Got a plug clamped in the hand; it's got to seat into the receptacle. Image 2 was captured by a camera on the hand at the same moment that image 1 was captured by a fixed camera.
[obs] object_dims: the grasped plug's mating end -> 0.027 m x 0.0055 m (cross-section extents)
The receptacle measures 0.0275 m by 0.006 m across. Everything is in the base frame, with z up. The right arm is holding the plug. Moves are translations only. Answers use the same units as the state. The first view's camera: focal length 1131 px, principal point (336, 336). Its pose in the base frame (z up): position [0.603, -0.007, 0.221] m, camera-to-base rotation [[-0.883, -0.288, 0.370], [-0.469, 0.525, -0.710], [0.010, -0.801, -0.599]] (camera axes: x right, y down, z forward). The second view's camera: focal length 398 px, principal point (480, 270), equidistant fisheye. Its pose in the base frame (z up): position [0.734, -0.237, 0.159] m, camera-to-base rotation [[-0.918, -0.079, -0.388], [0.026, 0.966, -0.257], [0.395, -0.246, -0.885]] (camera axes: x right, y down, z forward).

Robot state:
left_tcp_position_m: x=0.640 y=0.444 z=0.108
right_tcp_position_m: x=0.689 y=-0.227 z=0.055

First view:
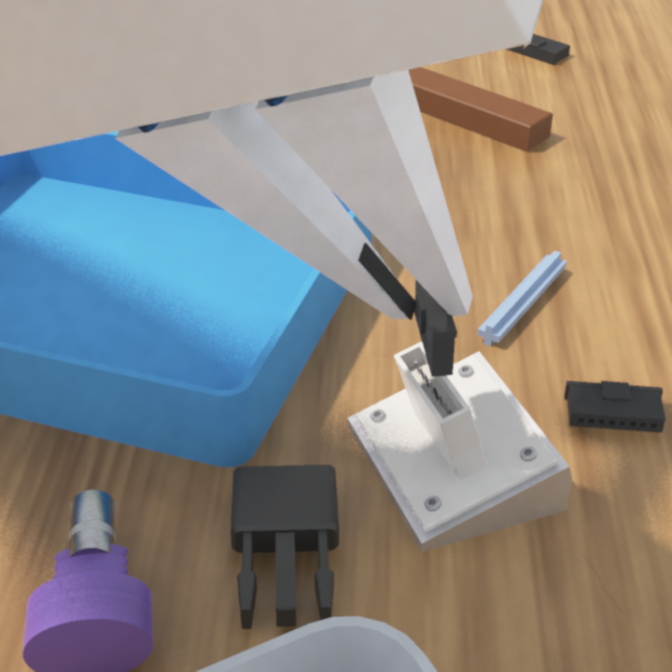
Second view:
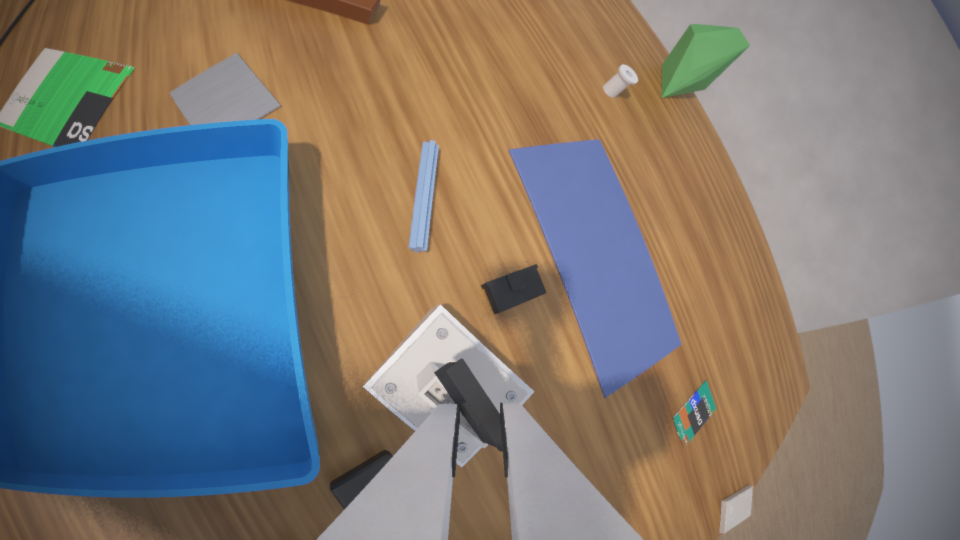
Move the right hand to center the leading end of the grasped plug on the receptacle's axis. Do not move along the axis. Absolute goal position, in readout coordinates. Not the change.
x=0.689 y=-0.221 z=0.054
